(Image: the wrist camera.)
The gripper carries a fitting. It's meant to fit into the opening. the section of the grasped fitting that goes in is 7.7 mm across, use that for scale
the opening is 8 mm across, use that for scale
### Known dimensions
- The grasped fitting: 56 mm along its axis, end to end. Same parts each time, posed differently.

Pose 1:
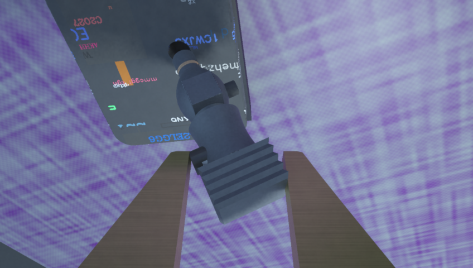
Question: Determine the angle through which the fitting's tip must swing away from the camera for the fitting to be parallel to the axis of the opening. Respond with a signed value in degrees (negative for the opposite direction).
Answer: 8
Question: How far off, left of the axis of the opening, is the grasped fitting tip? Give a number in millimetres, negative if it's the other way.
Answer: -1.7
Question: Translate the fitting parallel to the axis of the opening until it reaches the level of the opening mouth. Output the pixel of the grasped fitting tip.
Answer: [184, 52]
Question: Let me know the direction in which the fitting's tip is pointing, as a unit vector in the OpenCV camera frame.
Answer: [-0.41, -0.79, 0.46]

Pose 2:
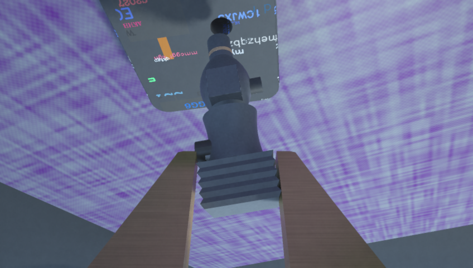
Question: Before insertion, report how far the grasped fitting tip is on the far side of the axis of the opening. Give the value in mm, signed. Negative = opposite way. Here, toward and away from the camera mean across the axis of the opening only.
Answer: -2.5
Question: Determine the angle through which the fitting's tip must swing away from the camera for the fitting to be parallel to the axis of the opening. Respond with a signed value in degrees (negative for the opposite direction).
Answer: 13
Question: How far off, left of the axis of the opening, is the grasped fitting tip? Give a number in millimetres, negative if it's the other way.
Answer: 1.2
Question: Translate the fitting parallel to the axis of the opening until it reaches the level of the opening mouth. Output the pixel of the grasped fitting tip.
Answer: [217, 21]
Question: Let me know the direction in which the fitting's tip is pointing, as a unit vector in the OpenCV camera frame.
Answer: [-0.14, -0.91, 0.40]

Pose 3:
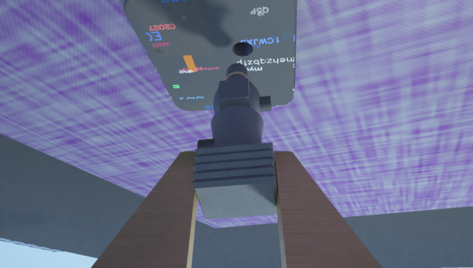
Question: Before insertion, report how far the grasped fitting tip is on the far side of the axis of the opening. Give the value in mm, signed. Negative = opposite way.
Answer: 0.3
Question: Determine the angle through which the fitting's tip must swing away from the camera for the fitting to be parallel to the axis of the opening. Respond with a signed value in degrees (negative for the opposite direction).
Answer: -16
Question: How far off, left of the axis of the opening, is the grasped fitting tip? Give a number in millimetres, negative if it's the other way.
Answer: 2.0
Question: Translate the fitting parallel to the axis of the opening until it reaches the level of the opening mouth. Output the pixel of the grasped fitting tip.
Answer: [237, 49]
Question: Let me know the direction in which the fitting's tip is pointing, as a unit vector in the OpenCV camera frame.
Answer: [0.00, -0.72, 0.70]

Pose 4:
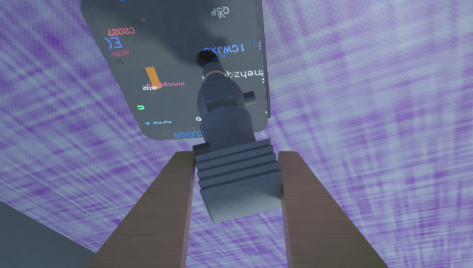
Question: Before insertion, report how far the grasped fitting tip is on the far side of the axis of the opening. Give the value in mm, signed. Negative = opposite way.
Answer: 2.4
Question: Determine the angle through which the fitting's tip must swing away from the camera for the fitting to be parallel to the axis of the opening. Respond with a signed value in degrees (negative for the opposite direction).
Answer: -2
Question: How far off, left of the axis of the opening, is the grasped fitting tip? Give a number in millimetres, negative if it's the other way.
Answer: -2.5
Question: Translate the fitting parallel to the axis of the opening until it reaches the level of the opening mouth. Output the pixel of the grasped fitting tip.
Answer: [213, 65]
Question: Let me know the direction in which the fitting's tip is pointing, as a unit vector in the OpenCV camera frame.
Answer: [-0.20, -0.72, 0.66]

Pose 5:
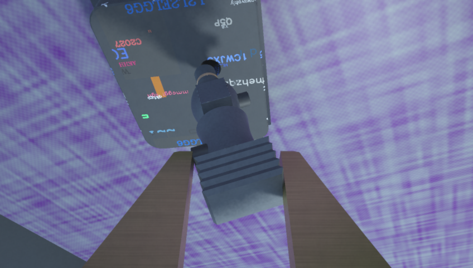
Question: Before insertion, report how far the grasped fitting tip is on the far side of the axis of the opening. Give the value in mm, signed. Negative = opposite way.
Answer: -1.4
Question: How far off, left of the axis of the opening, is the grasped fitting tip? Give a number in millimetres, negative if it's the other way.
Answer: 2.0
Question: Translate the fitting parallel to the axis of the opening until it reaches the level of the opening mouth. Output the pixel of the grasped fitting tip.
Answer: [205, 64]
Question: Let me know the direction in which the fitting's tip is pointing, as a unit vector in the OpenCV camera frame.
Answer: [-0.26, -0.70, 0.66]

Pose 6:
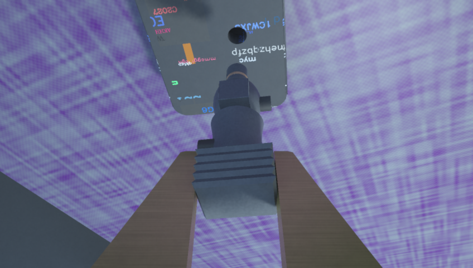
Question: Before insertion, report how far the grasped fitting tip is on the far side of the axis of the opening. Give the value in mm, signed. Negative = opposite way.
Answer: 0.1
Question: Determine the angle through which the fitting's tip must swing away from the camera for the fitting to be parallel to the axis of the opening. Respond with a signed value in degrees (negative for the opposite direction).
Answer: 0
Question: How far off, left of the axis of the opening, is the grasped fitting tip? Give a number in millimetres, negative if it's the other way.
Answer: 0.0
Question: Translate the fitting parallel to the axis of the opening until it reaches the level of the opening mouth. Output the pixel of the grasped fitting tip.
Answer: [237, 35]
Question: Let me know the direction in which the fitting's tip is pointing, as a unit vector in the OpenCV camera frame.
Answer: [0.00, -0.72, 0.70]

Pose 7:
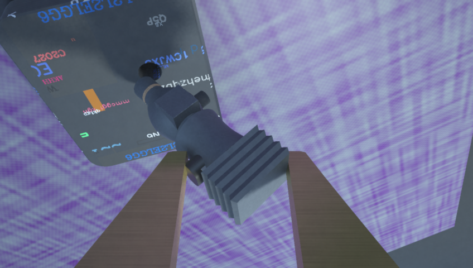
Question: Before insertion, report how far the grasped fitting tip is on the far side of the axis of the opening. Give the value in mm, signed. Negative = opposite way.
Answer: 2.2
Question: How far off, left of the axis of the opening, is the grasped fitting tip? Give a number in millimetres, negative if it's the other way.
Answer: 2.6
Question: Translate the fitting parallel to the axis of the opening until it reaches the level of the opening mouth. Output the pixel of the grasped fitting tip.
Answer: [142, 77]
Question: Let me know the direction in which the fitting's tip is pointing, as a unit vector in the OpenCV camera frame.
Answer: [-0.70, -0.55, 0.45]

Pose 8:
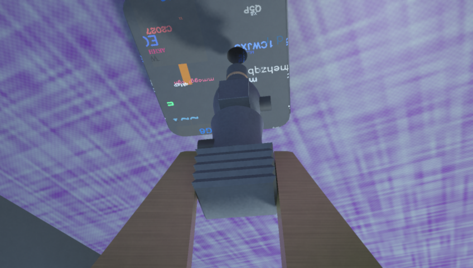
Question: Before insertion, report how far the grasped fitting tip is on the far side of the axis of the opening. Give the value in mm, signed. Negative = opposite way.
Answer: 0.0
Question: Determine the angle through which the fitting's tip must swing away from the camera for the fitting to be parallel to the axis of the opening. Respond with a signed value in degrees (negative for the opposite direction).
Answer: 0
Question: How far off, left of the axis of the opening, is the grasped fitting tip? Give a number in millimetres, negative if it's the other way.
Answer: 0.0
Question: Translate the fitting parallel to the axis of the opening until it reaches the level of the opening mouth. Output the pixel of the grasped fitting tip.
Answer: [237, 55]
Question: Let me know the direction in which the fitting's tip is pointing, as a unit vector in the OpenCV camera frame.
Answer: [0.00, -0.72, 0.70]
